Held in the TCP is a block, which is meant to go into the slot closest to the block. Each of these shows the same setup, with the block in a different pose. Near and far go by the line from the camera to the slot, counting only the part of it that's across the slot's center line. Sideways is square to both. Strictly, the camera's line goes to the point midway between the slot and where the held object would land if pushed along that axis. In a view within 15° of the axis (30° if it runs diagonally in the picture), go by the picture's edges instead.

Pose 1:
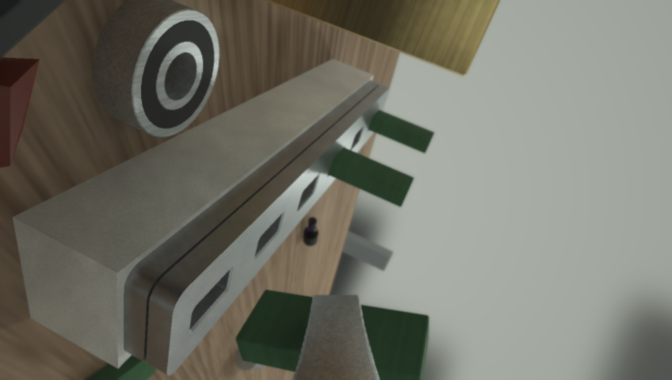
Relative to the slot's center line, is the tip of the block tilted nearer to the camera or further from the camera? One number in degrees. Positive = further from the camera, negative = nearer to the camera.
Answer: 15.7
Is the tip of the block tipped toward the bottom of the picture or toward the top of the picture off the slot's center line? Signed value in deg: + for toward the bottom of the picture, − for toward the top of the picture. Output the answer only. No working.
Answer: 14.5
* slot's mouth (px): (212, 298)
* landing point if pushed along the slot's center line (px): (206, 298)
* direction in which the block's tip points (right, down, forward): [-0.95, -0.07, 0.30]

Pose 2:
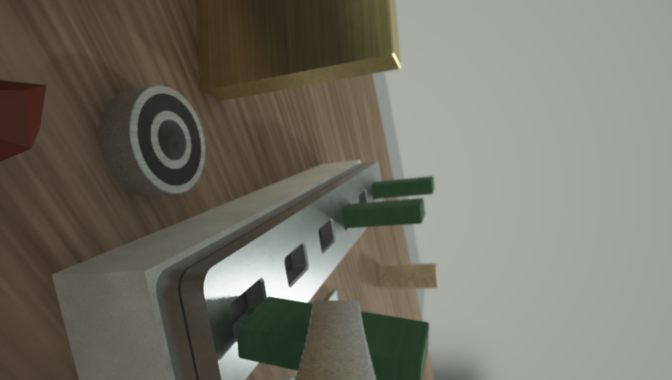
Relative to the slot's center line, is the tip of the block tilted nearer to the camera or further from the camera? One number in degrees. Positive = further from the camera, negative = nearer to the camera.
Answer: -3.2
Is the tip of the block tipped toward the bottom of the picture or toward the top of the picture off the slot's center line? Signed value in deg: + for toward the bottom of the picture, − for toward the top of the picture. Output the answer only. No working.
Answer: -8.6
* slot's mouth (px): (250, 307)
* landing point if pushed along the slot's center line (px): (243, 324)
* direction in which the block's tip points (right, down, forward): [-0.95, -0.07, 0.30]

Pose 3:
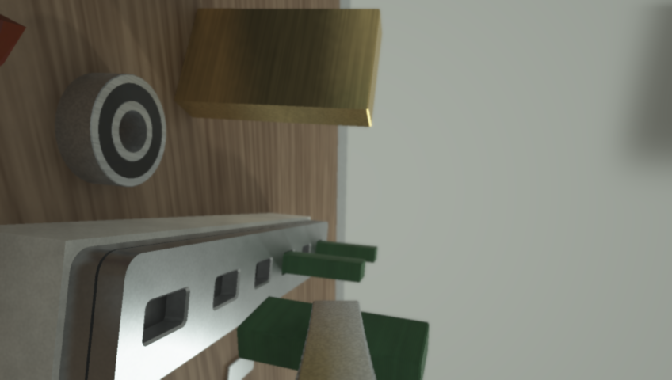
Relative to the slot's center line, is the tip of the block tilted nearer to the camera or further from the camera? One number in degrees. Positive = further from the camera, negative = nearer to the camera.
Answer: 6.4
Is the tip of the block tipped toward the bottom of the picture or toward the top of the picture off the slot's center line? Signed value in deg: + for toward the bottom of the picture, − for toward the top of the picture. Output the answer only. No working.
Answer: -1.8
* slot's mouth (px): (168, 314)
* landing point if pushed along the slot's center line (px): (184, 314)
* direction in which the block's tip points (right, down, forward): [-0.95, -0.07, 0.30]

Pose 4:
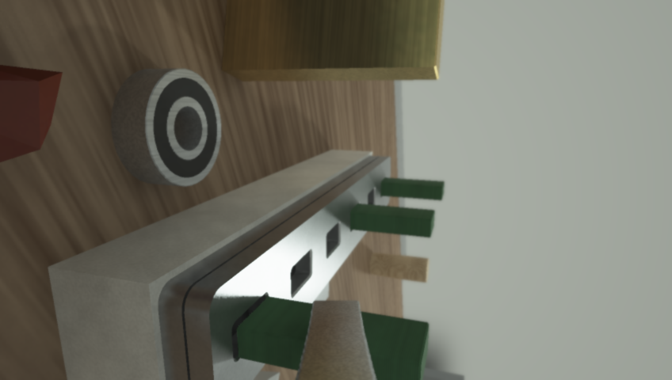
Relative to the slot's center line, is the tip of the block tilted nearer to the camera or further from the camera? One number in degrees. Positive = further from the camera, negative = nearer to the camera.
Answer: 0.0
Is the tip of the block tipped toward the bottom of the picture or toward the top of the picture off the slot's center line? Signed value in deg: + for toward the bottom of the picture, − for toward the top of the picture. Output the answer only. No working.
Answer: 0.0
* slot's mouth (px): (252, 324)
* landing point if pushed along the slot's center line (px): (252, 324)
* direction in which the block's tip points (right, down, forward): [-0.95, -0.07, 0.30]

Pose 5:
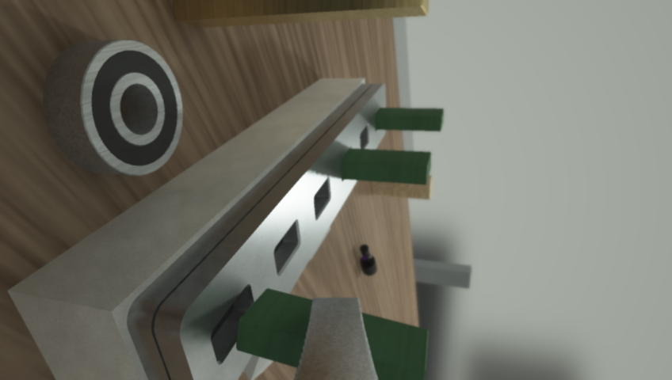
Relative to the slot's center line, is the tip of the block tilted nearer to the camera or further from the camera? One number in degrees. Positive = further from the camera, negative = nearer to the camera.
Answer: -7.6
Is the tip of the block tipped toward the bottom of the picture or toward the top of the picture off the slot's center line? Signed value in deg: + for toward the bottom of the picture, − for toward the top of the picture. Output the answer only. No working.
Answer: -4.5
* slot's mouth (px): (235, 322)
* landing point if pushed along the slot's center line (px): (240, 314)
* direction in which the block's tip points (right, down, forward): [-0.96, -0.19, 0.20]

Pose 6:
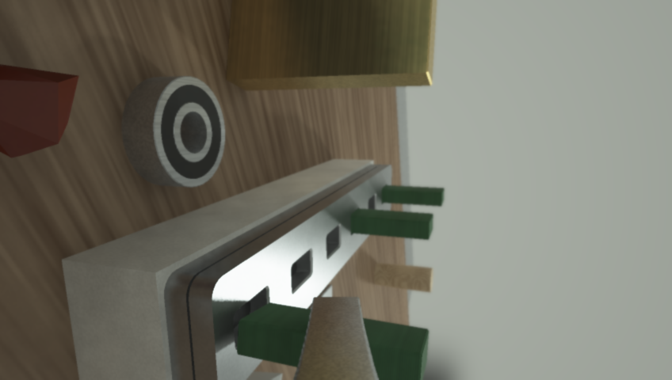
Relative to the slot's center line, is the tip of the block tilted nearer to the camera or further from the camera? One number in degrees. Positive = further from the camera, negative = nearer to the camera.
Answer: -1.3
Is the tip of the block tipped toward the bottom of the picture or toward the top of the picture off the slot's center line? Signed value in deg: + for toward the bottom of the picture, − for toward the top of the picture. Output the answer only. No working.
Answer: -0.7
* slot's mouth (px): (253, 315)
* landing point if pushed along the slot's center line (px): (244, 324)
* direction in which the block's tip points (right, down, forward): [-0.95, -0.07, 0.30]
